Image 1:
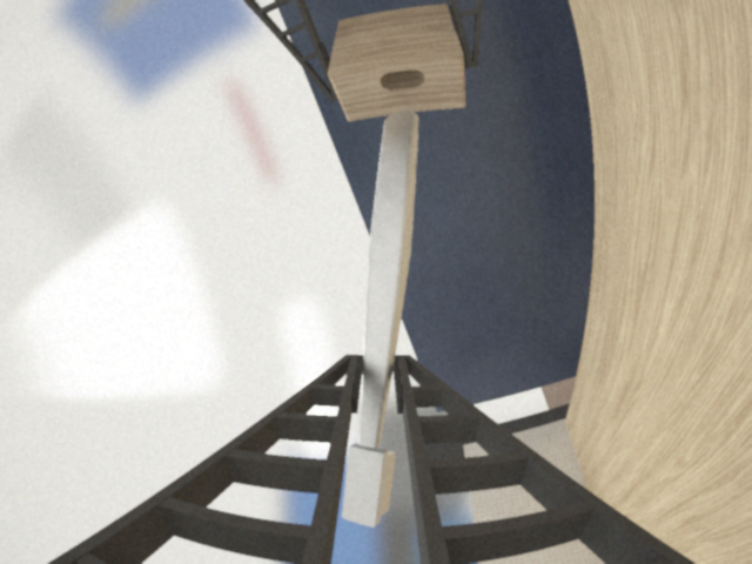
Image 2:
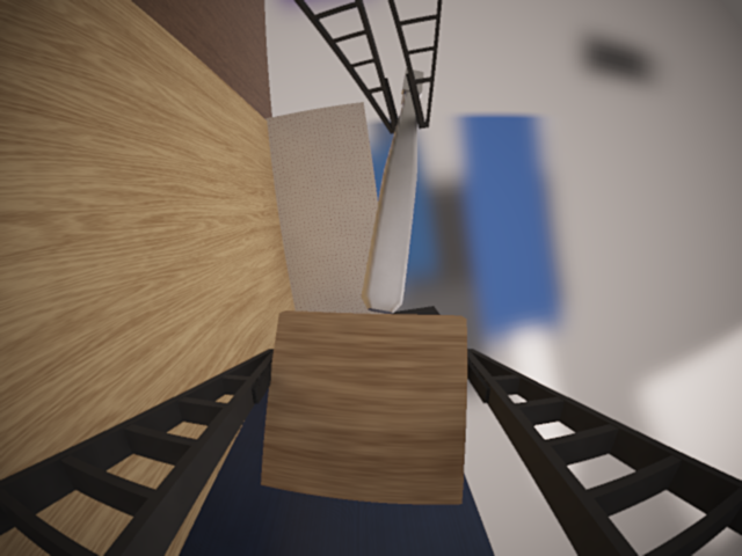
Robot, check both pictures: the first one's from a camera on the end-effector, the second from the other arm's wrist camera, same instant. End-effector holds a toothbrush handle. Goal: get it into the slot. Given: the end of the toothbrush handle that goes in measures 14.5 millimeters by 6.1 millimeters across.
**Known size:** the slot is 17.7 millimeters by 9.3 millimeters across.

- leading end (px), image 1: (402, 113)
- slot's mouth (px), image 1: (402, 80)
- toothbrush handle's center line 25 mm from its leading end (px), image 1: (397, 159)
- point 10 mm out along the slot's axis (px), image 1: (403, 95)
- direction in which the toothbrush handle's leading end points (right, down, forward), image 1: [0.10, -0.96, 0.28]
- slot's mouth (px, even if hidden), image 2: (367, 320)
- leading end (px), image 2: (379, 311)
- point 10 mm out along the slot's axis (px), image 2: (369, 289)
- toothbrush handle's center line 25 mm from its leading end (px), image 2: (389, 247)
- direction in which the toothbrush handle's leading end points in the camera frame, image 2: [-0.16, 0.91, -0.38]
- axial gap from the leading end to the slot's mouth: 6.8 mm
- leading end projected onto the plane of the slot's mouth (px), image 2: (378, 330)
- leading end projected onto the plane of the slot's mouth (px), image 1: (401, 103)
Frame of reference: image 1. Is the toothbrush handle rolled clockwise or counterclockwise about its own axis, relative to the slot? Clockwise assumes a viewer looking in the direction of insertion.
counterclockwise
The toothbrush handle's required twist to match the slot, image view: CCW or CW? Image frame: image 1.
CW
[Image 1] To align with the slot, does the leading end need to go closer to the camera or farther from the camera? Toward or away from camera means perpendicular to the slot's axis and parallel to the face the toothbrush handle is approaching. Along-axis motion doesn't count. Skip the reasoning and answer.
closer
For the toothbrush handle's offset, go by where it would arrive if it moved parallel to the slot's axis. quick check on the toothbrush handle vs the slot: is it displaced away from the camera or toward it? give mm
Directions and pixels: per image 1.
away from the camera, 12.7 mm
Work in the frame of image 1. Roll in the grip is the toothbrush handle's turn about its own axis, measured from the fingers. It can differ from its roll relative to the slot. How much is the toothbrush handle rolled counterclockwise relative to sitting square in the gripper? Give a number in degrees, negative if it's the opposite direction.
+24.3
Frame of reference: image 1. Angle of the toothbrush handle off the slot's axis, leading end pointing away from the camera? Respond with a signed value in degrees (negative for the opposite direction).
-1.3
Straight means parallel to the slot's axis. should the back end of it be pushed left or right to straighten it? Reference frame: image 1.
right
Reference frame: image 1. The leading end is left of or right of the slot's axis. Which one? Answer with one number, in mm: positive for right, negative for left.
-0.9
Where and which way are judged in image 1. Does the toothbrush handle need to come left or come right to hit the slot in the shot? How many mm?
Right, 0.9 mm
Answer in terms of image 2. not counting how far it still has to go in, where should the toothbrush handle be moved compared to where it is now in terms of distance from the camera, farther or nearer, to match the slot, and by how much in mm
nearer, 12.1 mm
